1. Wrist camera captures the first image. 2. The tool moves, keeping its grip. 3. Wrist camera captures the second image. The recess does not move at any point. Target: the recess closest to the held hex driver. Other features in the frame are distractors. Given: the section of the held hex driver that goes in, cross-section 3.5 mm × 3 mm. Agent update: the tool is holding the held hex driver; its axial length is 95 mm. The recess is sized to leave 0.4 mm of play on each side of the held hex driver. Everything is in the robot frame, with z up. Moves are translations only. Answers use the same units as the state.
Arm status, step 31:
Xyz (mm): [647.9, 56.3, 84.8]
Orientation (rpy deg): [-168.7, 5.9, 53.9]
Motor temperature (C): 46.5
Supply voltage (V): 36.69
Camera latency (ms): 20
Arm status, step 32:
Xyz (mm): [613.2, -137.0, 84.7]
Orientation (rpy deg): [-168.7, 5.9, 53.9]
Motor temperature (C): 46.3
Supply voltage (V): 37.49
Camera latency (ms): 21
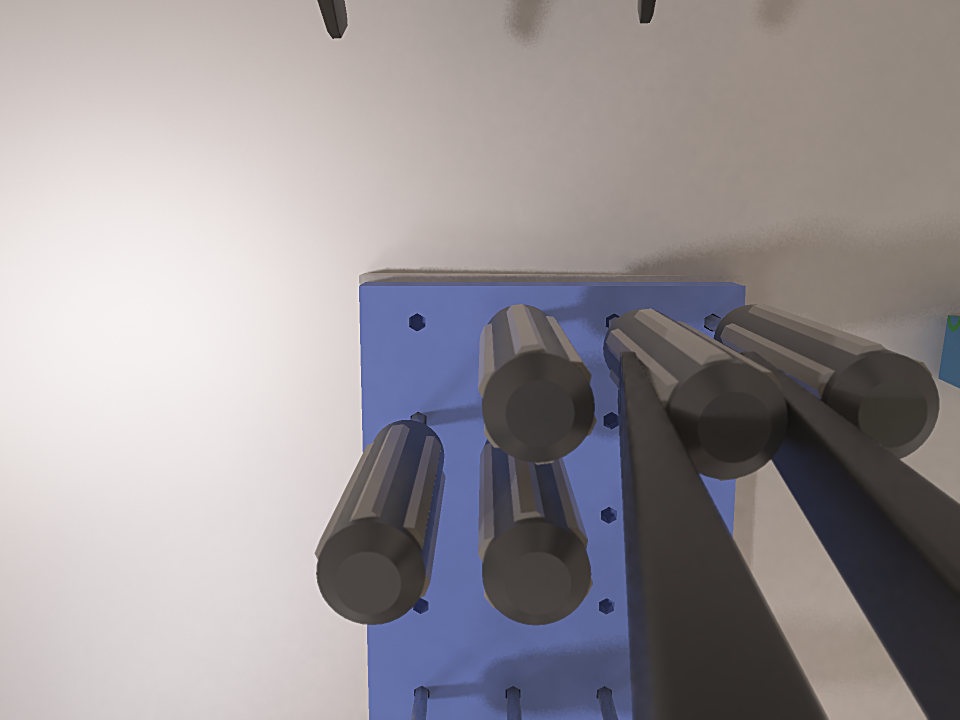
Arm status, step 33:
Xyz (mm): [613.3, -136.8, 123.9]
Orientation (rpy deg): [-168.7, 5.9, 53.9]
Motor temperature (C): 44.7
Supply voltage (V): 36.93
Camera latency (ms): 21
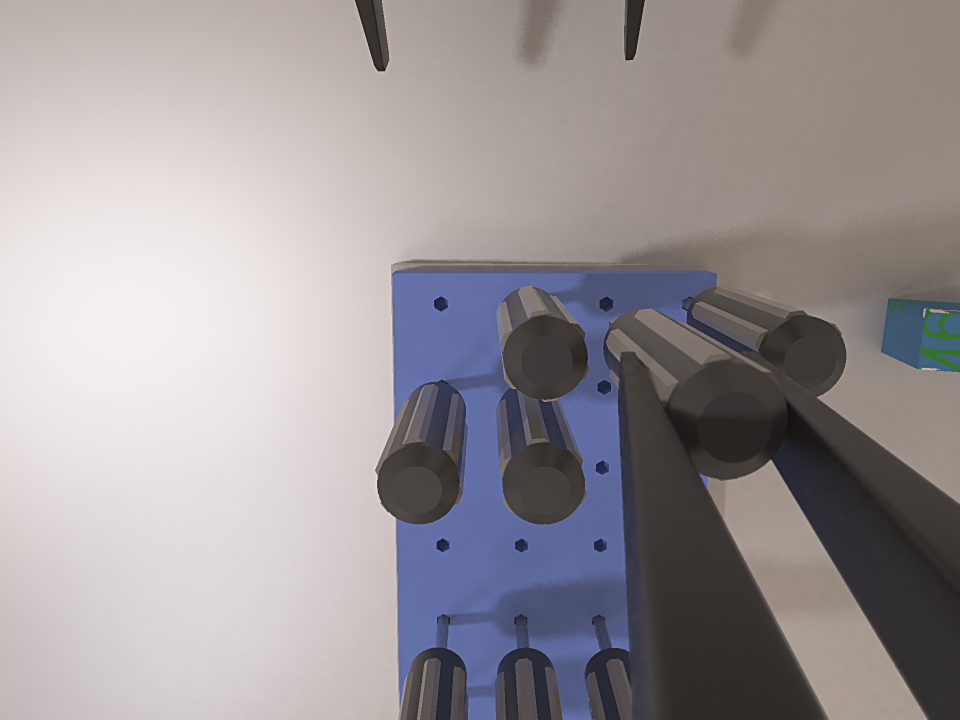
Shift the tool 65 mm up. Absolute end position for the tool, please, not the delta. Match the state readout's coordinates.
[613.3, -136.8, 188.9]
